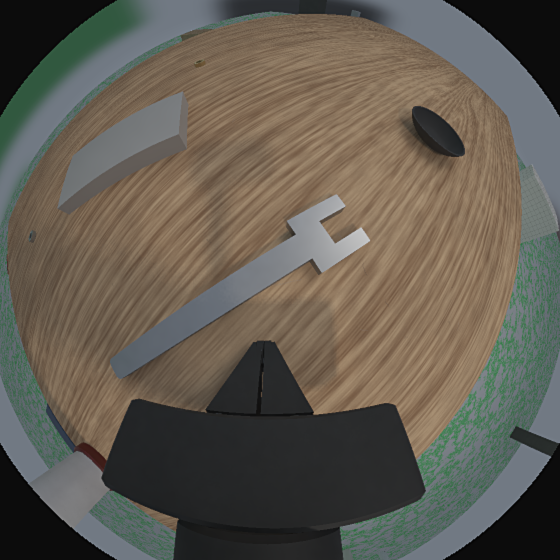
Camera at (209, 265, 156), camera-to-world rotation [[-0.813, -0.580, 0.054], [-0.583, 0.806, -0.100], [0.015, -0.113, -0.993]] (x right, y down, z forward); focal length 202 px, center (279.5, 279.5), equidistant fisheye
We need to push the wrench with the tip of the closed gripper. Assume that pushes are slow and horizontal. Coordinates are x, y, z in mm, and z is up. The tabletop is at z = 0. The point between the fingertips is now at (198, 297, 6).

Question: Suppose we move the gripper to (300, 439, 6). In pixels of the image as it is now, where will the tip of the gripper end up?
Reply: (108, 381)

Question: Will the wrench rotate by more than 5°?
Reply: No.
